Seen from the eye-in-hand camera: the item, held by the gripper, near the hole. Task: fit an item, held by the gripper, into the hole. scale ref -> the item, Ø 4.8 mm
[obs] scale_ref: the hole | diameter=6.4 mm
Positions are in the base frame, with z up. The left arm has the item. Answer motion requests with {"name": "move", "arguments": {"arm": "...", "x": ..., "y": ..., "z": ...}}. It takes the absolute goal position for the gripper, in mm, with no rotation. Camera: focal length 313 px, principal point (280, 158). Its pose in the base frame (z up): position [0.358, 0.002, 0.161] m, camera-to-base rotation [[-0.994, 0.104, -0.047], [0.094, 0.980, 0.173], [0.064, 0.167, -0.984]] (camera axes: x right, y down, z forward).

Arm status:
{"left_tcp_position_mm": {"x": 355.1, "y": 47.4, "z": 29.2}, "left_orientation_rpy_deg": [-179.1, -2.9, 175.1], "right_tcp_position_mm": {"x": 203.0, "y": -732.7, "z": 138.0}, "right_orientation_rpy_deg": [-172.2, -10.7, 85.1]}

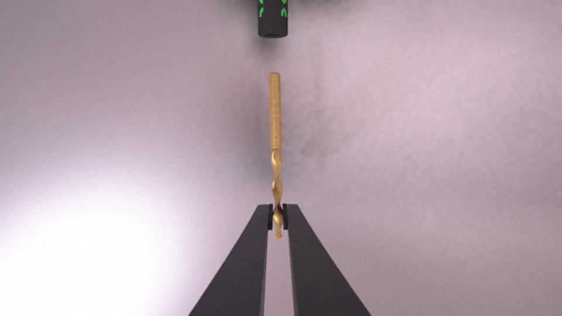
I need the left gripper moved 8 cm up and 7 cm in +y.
{"name": "move", "arguments": {"arm": "left", "x": 355.1, "y": 117.4, "z": 109.2}}

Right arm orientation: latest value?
[-172.2, -10.7, 85.1]
